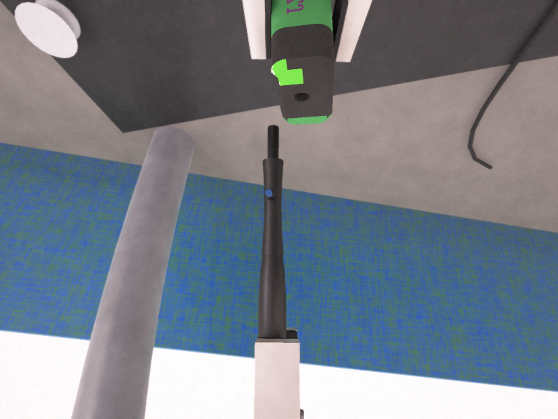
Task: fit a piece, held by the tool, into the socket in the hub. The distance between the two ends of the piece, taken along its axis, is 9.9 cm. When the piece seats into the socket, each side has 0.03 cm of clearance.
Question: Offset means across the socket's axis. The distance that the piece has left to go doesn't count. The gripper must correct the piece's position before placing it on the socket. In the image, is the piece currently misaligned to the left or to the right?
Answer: To the left
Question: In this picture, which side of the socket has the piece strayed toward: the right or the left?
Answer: It has strayed toward the left.
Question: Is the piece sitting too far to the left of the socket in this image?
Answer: Yes
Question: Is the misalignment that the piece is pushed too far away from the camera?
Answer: Yes
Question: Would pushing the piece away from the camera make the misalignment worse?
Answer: Yes
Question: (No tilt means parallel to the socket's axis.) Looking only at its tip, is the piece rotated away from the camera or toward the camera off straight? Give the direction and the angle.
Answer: Toward the camera, 3°
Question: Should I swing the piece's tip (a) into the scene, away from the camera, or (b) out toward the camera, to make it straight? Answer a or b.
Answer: a
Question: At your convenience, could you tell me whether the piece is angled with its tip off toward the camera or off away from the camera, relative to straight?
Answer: Toward
